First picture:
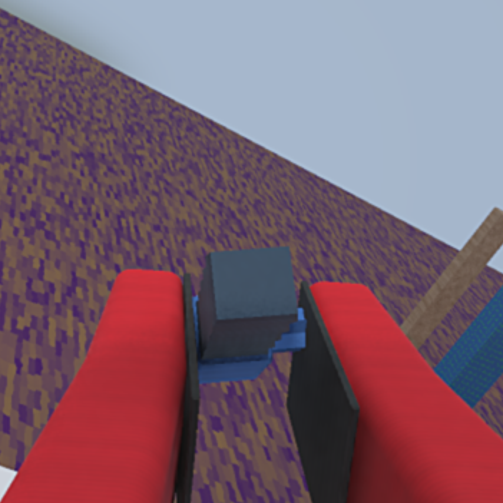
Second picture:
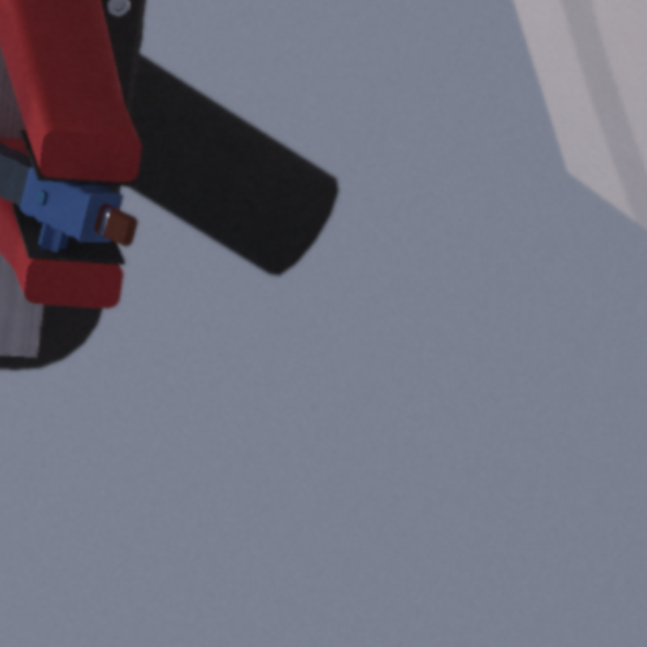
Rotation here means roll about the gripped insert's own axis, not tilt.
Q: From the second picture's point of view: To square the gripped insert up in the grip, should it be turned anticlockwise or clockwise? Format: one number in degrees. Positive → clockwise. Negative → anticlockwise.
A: -8
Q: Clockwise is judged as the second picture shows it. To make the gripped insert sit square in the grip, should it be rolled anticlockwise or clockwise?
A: Anticlockwise
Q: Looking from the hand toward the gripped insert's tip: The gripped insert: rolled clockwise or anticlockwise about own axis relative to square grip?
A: Anticlockwise
